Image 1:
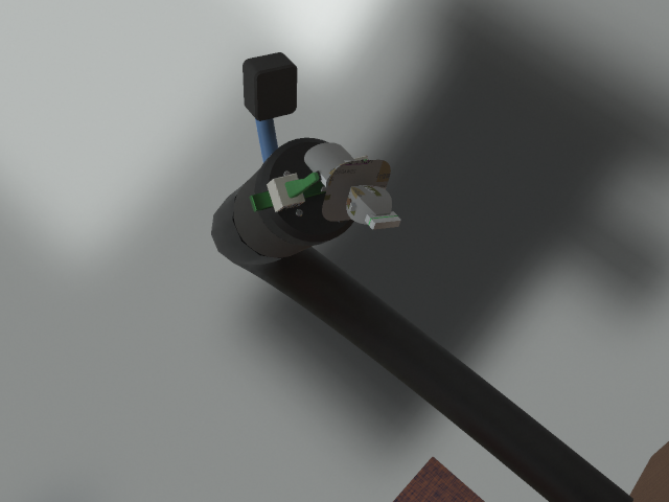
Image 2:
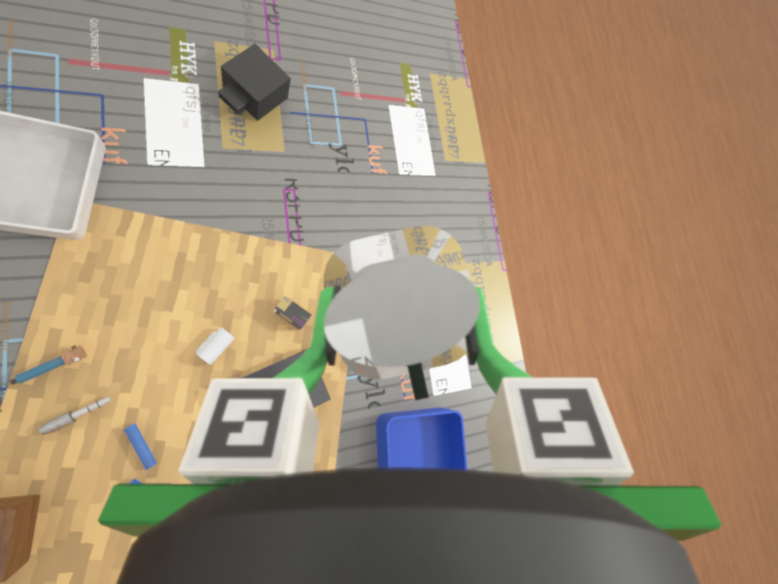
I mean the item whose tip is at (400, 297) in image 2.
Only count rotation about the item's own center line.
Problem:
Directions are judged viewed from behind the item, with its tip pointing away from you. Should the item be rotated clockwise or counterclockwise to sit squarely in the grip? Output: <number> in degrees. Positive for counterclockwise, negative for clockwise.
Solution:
-12

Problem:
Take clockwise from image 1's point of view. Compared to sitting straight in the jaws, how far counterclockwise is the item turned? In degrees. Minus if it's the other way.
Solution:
-12

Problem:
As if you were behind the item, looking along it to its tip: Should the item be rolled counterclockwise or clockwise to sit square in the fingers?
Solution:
Clockwise

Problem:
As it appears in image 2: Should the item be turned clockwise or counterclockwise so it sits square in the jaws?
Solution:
Clockwise
